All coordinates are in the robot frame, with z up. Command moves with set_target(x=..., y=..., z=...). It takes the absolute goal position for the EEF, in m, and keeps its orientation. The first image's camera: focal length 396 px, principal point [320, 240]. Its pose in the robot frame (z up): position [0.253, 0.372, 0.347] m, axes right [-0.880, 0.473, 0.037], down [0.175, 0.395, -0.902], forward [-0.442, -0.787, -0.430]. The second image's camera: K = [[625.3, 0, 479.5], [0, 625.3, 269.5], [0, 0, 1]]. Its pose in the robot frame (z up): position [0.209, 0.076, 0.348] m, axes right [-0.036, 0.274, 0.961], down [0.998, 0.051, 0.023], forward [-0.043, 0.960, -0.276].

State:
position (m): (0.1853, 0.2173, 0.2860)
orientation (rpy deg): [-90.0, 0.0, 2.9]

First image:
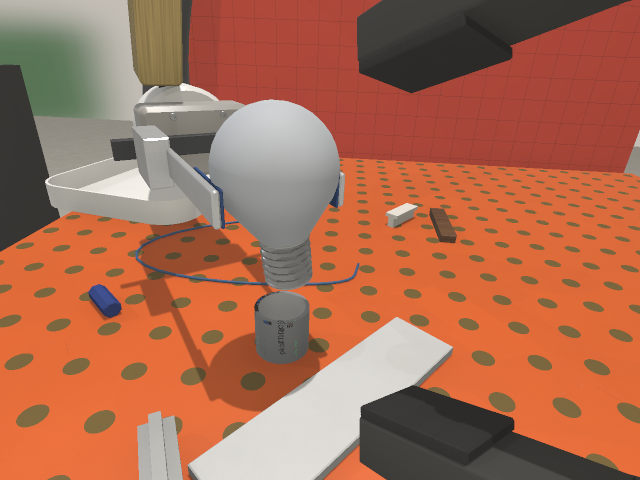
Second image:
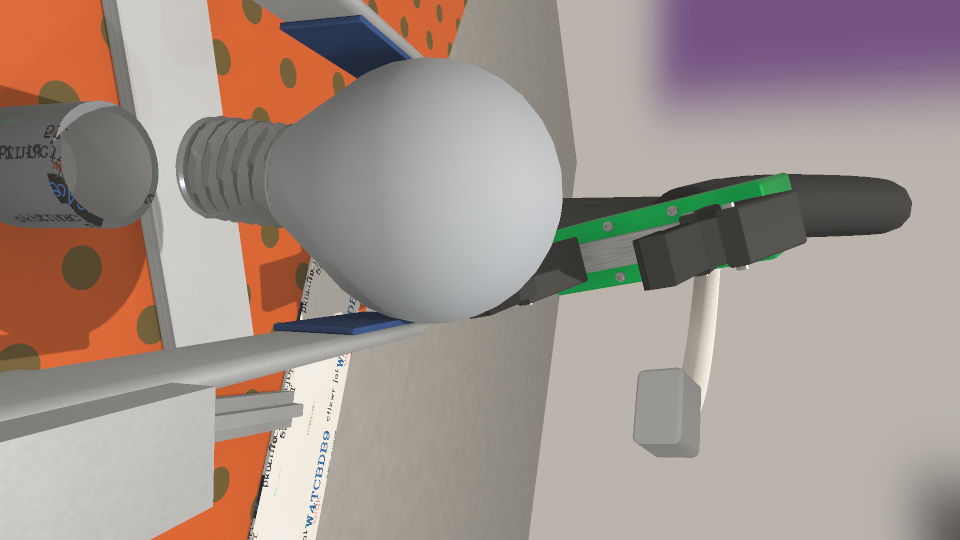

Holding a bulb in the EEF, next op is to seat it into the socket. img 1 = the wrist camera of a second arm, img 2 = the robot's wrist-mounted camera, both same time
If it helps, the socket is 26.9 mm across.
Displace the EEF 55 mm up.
set_target(x=0.1853, y=0.2173, z=0.3410)
